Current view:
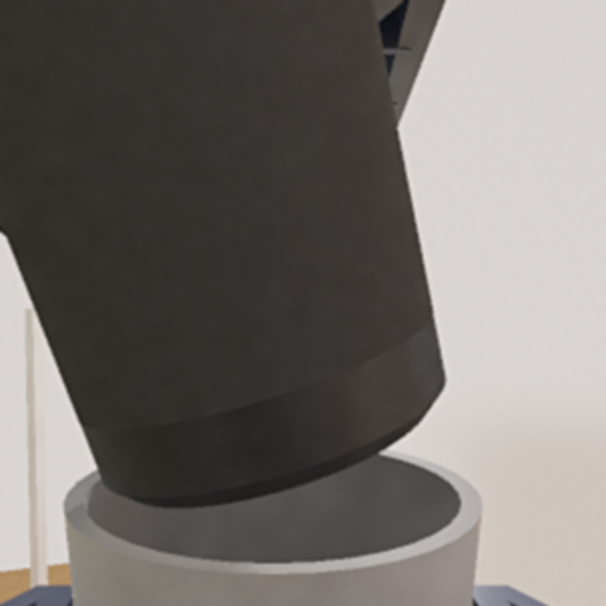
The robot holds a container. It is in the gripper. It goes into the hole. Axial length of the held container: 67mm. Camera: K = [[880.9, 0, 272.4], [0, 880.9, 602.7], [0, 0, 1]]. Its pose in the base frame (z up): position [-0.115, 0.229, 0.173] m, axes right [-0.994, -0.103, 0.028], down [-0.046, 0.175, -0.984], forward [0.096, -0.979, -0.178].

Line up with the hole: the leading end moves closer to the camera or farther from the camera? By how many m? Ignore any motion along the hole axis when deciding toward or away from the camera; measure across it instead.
0.0029 m closer
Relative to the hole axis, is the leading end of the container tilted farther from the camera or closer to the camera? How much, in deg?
2° farther
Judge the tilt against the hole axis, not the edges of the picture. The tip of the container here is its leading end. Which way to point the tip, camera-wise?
Toward the camera.
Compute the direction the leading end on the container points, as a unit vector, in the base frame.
[-0.27, -0.30, -0.91]
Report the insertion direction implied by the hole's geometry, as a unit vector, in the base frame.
[0.00, -0.26, -0.97]
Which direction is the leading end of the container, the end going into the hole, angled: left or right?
right
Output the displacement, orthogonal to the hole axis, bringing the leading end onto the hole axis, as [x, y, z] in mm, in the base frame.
[-0.1, 2.8, -0.7]
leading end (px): (275, 440)
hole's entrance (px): (272, 492)
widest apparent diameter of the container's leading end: 313 px
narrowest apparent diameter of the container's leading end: 88 px
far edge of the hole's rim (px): (273, 443)
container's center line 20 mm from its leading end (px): (213, 230)
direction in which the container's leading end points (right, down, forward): [0.28, 0.86, 0.43]
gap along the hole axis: 0.0044 m
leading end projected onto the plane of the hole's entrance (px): (275, 483)
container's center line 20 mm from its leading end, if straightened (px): (275, 220)
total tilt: 16°
